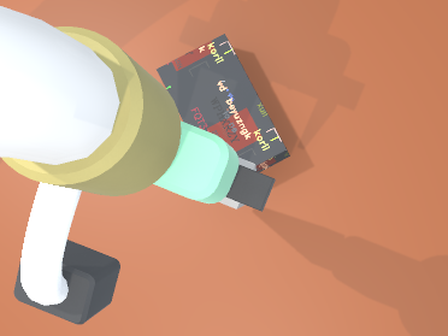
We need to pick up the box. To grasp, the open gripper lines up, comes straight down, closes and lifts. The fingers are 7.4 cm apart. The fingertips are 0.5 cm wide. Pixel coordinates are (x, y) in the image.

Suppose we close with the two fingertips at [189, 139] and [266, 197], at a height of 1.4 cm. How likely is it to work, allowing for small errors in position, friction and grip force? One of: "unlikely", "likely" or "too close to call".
unlikely
